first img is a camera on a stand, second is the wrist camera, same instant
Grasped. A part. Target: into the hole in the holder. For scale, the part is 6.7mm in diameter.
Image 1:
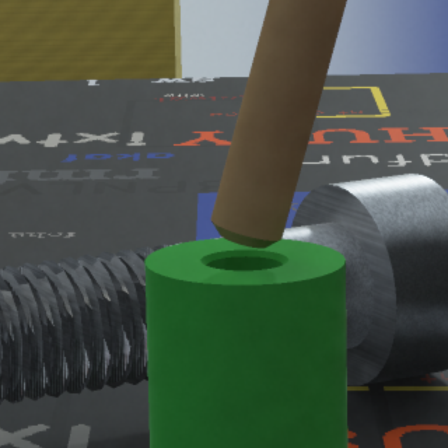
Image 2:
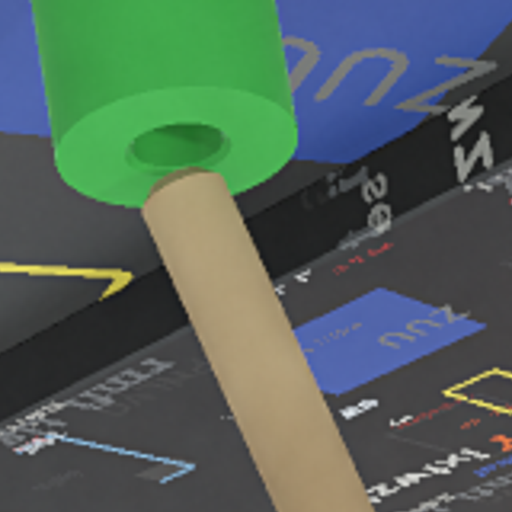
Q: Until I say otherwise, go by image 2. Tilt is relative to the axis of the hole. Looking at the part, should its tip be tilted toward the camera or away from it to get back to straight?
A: away

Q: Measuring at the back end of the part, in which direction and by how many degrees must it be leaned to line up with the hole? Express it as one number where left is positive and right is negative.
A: +15°

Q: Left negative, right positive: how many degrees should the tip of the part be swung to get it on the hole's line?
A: 15°

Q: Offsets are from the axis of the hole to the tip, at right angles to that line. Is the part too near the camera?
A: No

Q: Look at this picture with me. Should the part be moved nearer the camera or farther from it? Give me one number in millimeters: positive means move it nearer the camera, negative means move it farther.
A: +0.8 mm

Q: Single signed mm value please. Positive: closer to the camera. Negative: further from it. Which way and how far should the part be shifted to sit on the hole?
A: 0.8
